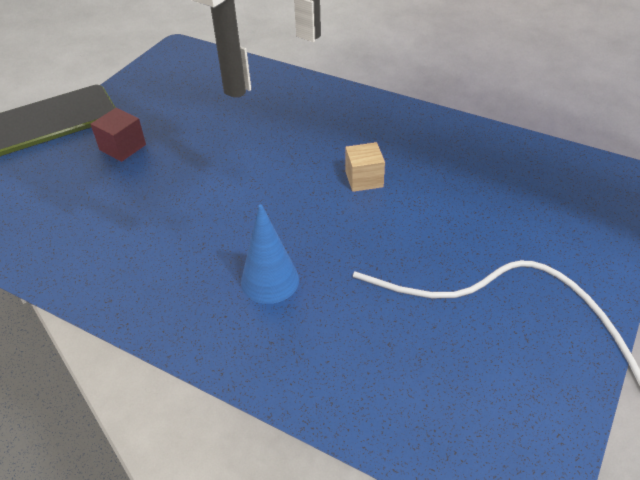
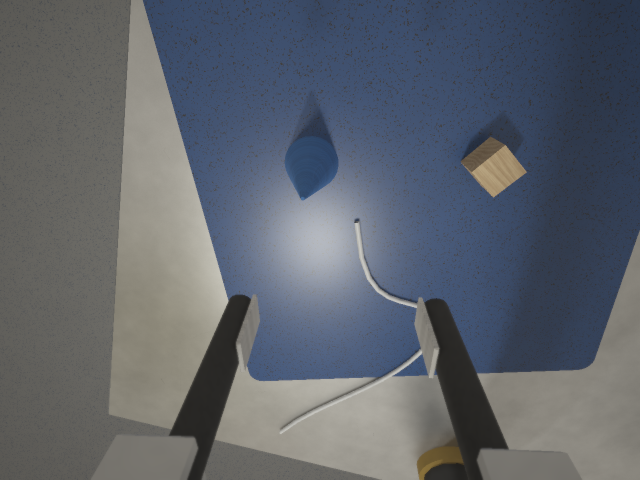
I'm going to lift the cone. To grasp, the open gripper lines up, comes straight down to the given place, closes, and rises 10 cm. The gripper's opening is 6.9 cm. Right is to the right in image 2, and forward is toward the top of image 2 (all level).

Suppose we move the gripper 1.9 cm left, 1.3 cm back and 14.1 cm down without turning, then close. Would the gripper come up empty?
Yes

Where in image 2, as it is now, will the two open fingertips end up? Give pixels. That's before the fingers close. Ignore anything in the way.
[272, 208] and [357, 209]

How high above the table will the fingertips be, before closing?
6.4 cm
